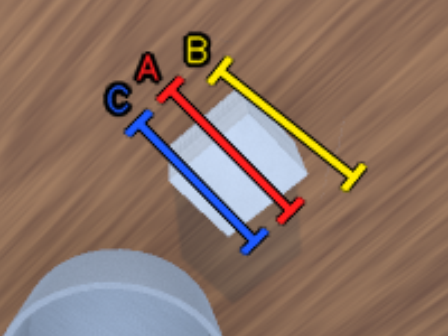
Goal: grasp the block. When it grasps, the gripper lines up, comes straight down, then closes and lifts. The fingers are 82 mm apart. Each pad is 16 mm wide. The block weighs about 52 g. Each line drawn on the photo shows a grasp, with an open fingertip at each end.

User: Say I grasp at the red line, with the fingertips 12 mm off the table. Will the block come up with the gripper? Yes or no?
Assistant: Yes
